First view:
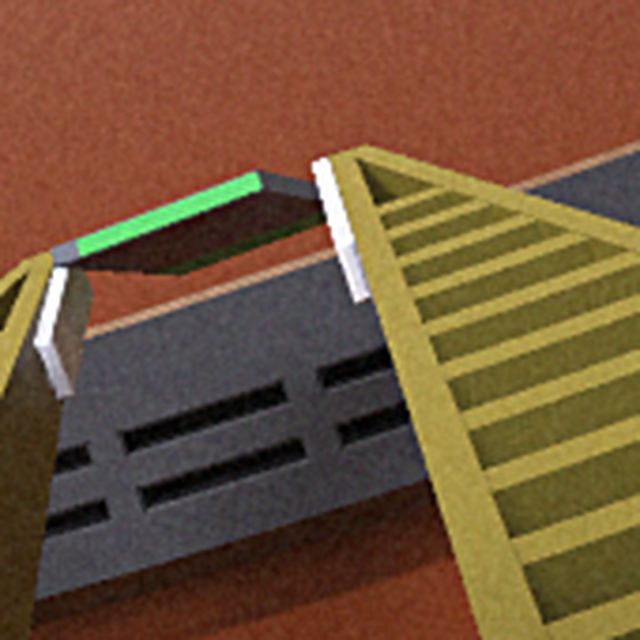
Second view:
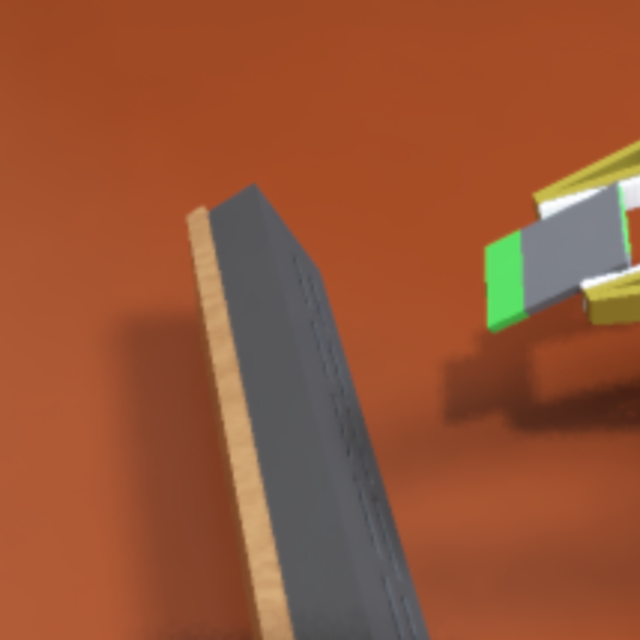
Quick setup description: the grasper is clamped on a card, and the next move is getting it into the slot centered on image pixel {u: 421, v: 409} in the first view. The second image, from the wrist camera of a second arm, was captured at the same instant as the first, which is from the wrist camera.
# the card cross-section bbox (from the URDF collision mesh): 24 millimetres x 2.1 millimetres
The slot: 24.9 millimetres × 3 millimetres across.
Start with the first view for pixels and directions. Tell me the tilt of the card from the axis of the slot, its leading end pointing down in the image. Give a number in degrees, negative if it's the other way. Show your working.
Leading end at (268, 235)
30 mm back along its center line: (161, 221)
If it were straight, that would be at (249, 230)
The difference has a component of 9.4 px up in the image
At about 10.03 px/mm, that's 9.4 / 10.03 = 0.9 mm
Its rear end leans asin(0.9 / 30) = 2° that way, so its leading end points down in the image
So: 2
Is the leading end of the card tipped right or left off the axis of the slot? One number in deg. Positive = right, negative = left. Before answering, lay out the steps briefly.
Leading end at (268, 235)
30 mm back along its center line: (161, 221)
If it were straight, that would be at (249, 230)
The difference has a component of 89.8 px left
At about 10.0 px/mm, that's 89.8 / 10.0 = 9.0 mm
Its rear end leans asin(9.0 / 30) = 17° that way, so its leading end points right
So: 17
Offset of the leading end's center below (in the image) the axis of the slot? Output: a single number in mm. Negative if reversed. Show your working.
Leading end at (268, 235), slot at (421, 409)
Gap along the axis ≈ 46.9 mm
Pushed straight in, it lands at (288, 240)
Its miss has a component of 170.4 px up in the image
Scale that way ≈ 6.82 px/mm
Offset = 170.4 / 6.82 = 25.0 mm
So: -25.0
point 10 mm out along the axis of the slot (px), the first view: (424, 416)
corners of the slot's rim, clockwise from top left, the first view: (337, 427), (499, 372), (505, 391), (344, 446)
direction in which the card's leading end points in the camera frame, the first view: [0.39, 0.14, 0.91]
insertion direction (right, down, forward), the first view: [0.09, 0.12, 0.99]
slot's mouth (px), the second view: (360, 446)
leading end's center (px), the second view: (488, 289)
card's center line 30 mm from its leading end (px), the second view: (615, 227)
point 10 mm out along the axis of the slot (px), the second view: (395, 426)
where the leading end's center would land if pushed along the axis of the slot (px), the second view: (303, 398)
